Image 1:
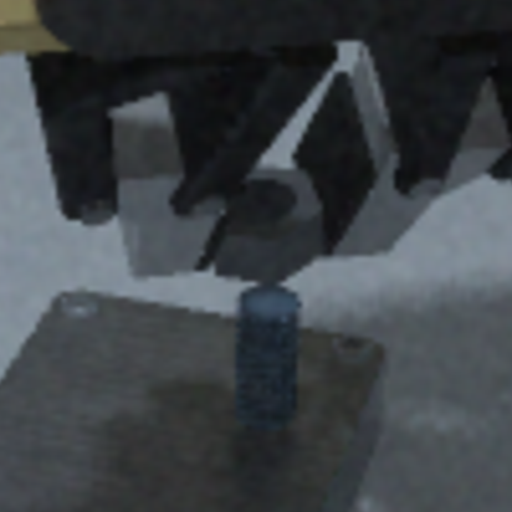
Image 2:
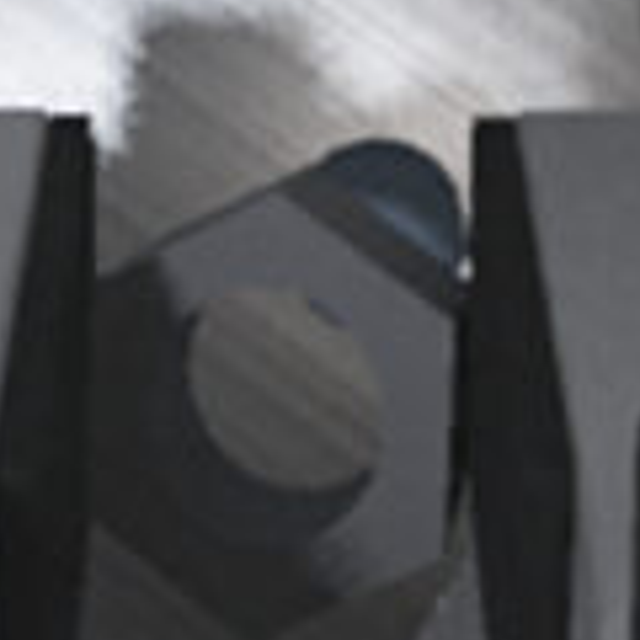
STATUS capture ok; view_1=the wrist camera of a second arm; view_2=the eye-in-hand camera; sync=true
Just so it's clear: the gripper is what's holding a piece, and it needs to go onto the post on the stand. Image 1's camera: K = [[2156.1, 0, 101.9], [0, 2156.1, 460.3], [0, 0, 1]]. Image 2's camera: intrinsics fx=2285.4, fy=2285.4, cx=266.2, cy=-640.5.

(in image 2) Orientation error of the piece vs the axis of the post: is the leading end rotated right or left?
Right
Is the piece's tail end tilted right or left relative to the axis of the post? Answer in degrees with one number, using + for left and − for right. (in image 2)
7
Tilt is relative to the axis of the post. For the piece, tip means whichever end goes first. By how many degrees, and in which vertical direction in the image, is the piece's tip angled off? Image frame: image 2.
7° up
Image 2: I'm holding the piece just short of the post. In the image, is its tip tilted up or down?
Up
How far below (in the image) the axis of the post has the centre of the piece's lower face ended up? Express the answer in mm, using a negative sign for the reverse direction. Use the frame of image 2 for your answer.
5
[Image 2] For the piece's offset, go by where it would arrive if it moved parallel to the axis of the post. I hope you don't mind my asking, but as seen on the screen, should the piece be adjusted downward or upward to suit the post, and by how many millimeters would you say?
Upward, 5 mm
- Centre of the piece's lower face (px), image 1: (262, 247)
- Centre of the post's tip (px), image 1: (269, 299)
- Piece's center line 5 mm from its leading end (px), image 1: (261, 220)
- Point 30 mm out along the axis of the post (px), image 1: (275, 121)
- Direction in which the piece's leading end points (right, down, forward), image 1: [0.09, 0.70, 0.71]
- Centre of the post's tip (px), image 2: (374, 238)
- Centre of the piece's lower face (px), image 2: (299, 368)
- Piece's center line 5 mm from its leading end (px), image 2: (279, 395)
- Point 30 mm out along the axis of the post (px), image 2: (352, 274)
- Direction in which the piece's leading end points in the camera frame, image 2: [0.19, 0.19, 0.96]
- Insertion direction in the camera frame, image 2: [0.07, 0.31, 0.95]
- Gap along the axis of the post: 13 mm
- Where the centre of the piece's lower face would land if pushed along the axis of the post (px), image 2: (313, 343)
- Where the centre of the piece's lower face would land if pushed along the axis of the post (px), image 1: (259, 320)
